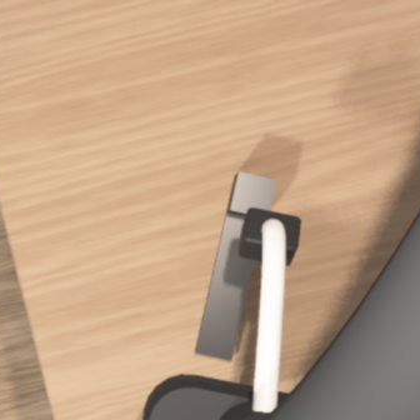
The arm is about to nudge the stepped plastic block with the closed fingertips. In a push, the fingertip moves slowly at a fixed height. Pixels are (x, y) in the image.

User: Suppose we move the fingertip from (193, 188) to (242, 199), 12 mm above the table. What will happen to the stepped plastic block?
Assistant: It slides, and turns clockwise by about 15° (seen from above).
